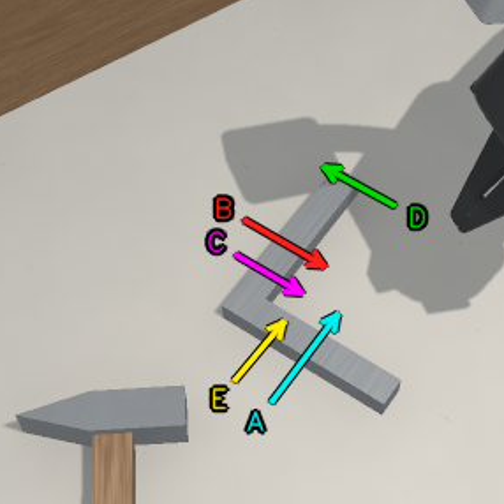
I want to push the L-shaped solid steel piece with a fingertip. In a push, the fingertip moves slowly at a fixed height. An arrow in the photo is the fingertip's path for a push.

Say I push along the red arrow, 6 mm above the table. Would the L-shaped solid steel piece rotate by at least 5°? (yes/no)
yes
